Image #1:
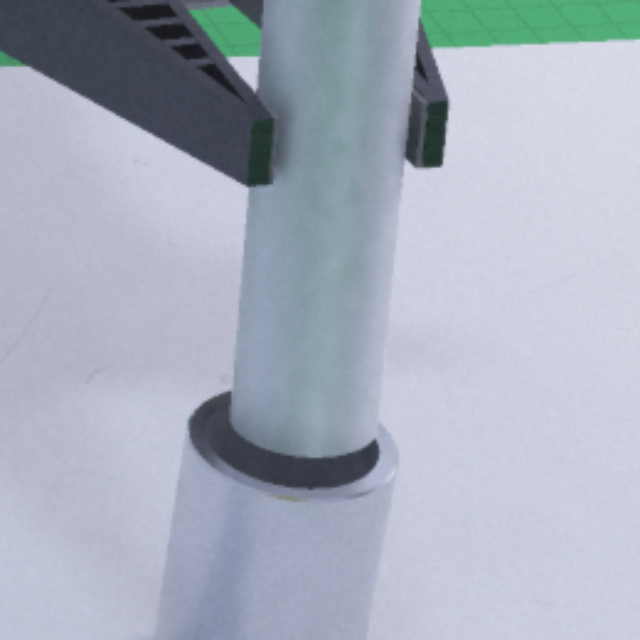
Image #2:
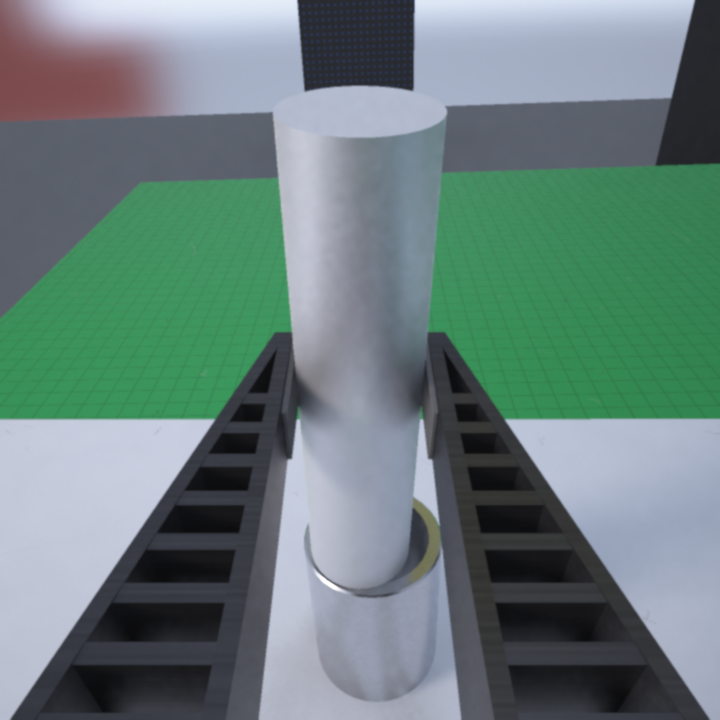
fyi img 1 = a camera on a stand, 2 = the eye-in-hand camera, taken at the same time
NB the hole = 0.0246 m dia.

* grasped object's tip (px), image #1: (303, 421)
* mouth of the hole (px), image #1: (292, 441)
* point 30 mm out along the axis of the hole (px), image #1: (323, 259)
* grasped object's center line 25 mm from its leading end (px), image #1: (318, 264)
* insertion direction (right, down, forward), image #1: [-0.06, 0.85, 0.52]
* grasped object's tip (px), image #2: (360, 543)
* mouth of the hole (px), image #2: (372, 535)
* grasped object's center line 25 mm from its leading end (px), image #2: (360, 465)
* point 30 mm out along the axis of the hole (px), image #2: (368, 431)
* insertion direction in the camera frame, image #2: [0.04, 0.83, 0.56]
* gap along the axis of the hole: 1.1 mm
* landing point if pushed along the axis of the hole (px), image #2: (360, 547)
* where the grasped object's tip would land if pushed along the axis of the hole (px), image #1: (302, 428)

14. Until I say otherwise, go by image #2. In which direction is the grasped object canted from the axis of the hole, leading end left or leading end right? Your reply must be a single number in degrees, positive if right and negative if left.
-2

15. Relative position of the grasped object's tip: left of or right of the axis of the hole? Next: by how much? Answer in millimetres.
2.8 mm left

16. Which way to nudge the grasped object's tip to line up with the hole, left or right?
right

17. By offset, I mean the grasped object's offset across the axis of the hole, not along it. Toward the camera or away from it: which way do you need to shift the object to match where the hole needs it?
Away

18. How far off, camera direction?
2.9 mm too close to the camera.

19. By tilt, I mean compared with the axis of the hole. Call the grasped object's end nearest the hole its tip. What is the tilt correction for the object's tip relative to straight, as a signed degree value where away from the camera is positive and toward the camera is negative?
-5°

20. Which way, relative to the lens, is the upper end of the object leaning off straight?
Toward the lens

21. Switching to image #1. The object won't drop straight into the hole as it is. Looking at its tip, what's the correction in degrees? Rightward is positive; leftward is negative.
-4°

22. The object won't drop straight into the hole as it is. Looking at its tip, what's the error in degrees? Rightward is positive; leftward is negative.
+4°
